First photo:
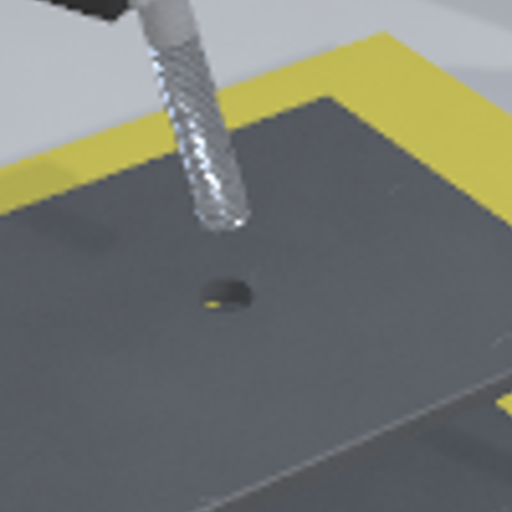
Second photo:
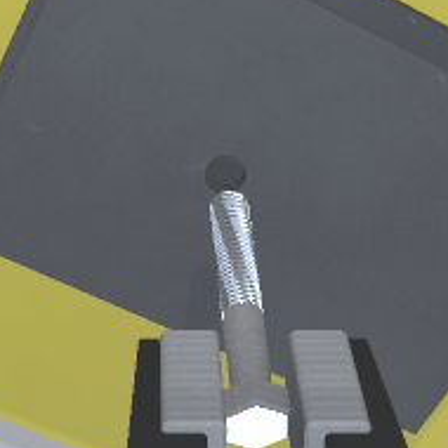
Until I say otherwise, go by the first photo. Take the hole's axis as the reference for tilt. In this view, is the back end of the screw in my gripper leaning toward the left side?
Yes
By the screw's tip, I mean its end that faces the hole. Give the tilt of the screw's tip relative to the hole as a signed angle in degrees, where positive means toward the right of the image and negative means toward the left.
+15°
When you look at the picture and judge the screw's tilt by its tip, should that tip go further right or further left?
The tip should go further left.
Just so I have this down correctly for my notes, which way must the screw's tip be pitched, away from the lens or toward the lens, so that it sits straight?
Away
